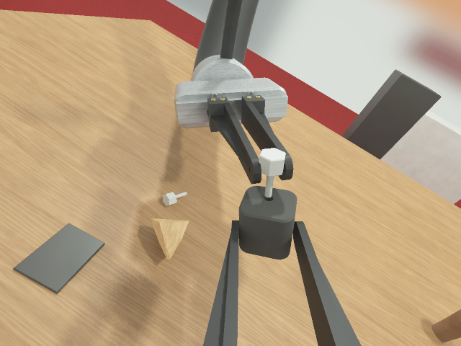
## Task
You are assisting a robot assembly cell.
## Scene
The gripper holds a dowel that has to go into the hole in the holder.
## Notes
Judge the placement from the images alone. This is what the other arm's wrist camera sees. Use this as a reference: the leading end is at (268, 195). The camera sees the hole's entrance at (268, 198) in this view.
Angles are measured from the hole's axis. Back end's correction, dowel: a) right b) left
b
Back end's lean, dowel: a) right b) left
a
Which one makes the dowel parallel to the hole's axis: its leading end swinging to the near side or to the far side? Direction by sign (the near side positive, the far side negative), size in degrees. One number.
2
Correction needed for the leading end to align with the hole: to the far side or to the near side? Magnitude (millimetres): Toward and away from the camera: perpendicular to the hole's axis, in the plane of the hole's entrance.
1.4 mm to the near side
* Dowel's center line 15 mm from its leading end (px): (270, 175)
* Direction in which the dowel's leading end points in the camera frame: [-0.02, 0.84, 0.54]
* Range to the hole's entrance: 15.2 cm
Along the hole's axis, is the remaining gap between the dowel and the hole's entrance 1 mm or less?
Yes
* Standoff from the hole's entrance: 0.8 mm
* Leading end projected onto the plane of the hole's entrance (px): (268, 196)
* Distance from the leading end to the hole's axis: 1.5 mm
